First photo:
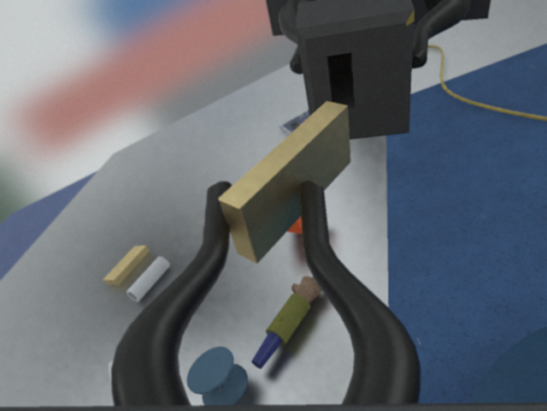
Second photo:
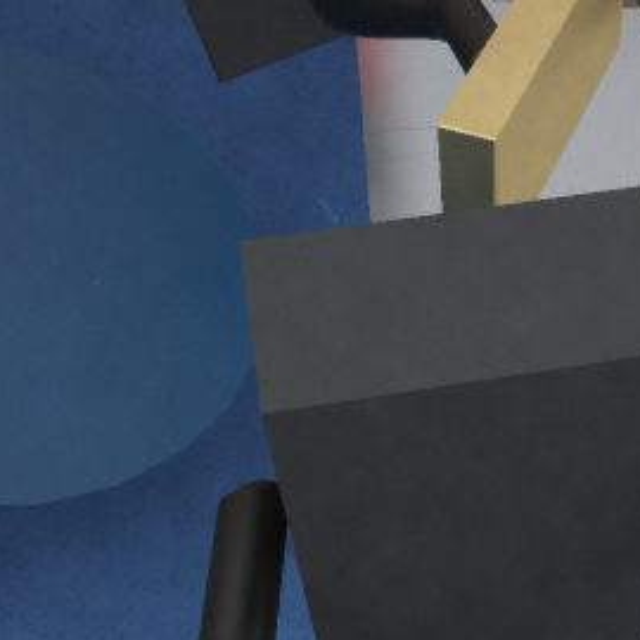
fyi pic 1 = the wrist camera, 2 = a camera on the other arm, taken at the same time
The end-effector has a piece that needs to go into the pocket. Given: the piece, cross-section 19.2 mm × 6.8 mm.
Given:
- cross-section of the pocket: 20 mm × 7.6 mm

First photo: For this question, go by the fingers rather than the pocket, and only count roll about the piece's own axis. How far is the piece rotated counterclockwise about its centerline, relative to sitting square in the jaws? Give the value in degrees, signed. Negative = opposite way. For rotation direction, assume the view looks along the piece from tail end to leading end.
13
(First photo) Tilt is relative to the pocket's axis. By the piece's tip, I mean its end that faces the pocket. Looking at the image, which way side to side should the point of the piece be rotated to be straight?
Left
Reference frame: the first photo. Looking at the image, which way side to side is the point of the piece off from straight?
Right
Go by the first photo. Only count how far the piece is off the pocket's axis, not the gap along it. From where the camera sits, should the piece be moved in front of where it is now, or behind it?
in front
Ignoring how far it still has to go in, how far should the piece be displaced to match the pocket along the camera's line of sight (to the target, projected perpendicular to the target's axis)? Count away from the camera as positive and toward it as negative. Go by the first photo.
-1.7 mm
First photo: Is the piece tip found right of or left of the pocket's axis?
Left
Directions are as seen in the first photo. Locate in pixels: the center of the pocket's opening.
(341, 83)
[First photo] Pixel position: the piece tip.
(339, 132)
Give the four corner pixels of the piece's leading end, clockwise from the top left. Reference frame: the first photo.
(327, 100), (348, 105), (351, 161), (332, 156)
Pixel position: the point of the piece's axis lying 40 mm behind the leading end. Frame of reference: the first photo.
(253, 217)
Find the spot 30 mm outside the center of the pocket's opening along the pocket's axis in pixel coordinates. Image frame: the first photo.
(345, 139)
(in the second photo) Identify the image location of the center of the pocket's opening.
(498, 347)
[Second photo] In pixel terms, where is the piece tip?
(468, 204)
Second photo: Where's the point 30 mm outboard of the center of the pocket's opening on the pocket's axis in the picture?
(443, 161)
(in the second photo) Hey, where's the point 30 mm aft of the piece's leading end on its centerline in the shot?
(559, 46)
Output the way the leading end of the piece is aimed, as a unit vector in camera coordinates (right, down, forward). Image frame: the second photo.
[-0.37, 0.80, -0.46]
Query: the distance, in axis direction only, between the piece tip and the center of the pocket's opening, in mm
24.1 mm
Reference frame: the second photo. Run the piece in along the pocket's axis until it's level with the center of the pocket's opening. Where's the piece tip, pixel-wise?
(514, 357)
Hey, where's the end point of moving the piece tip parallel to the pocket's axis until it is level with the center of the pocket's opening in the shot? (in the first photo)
(337, 88)
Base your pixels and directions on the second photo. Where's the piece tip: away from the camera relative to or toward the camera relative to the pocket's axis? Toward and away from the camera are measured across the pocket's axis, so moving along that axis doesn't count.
Away
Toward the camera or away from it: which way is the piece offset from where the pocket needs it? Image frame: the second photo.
Away
